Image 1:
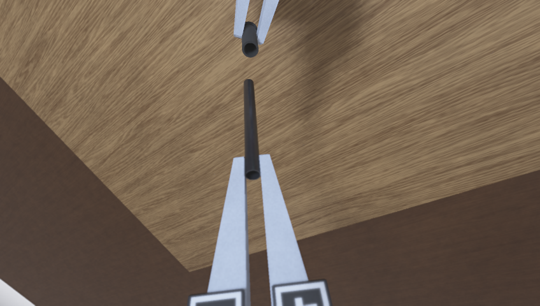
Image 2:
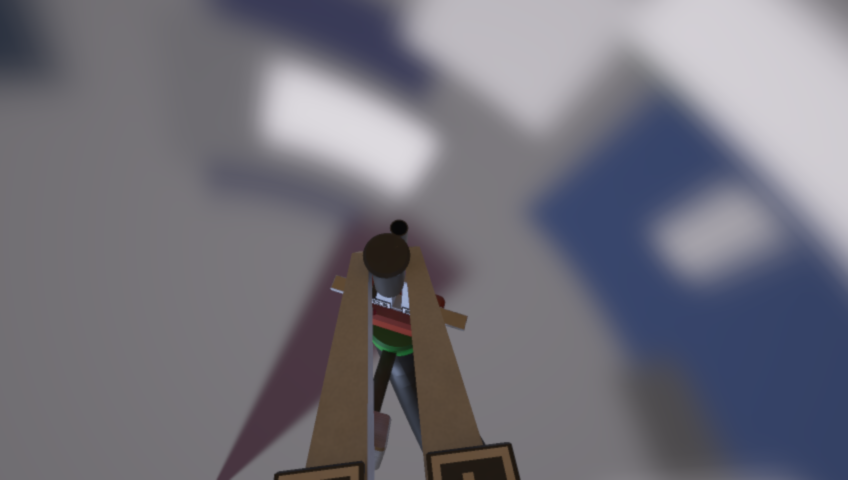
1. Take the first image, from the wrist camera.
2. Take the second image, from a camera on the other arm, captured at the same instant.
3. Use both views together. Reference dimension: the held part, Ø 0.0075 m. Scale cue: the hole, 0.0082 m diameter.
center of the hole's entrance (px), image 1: [250, 49]
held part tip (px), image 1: [248, 83]
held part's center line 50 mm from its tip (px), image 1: [250, 128]
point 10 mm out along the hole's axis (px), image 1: [250, 55]
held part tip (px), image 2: [399, 227]
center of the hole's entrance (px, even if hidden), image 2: [389, 283]
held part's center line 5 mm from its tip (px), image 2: [399, 232]
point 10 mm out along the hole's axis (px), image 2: [390, 289]
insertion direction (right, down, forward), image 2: [0.06, -0.36, -0.93]
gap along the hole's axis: 1.7 mm
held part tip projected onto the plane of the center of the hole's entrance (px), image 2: [399, 226]
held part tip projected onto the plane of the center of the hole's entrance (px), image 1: [248, 82]
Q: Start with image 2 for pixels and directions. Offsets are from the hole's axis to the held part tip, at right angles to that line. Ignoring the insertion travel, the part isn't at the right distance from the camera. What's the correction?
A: Bring it closer to the camera.
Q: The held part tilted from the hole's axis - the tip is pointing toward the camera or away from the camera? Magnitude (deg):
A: 0.0 deg
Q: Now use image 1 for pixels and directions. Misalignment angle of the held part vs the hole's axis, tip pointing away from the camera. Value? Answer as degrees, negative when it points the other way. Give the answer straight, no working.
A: 0.1
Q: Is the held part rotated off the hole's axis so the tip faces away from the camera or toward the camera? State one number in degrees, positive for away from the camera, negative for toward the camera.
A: 0.1
